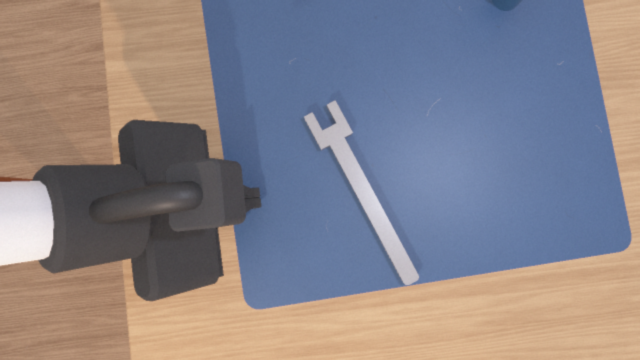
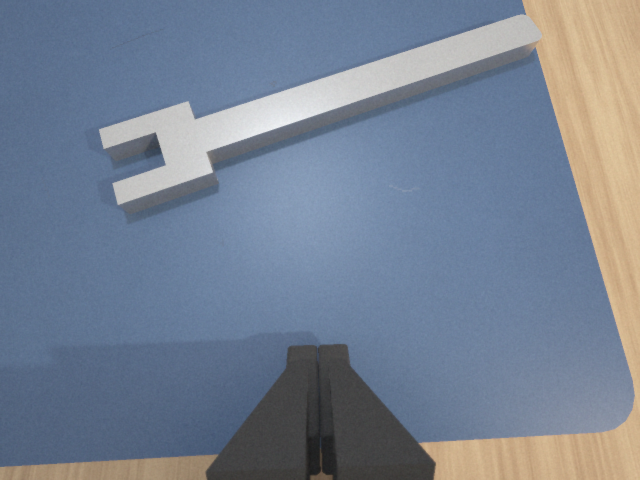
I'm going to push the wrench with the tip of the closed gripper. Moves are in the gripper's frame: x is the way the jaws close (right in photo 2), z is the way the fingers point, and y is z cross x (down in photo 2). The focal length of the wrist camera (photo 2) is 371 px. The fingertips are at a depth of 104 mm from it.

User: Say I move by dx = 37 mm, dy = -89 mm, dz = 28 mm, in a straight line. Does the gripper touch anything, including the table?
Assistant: No

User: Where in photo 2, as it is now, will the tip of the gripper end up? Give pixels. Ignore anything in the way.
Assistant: [451, 7]

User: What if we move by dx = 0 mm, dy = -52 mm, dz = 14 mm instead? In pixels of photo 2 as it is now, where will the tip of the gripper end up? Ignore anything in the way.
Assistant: [312, 168]

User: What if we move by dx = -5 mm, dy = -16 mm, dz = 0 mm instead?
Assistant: [299, 314]

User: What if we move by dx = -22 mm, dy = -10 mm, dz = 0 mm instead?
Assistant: [234, 334]

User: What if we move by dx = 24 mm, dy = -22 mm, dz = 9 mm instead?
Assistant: [400, 275]
